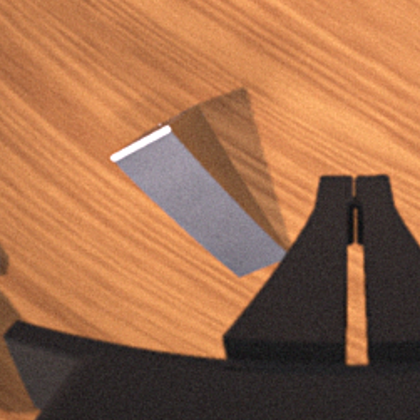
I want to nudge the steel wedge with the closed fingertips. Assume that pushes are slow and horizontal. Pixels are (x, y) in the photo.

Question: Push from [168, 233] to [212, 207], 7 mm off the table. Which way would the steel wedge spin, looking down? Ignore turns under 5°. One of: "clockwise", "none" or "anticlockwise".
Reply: anticlockwise

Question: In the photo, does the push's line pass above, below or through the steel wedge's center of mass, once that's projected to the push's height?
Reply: Below it

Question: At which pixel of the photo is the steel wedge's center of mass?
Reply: [196, 183]

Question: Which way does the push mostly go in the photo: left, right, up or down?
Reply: right
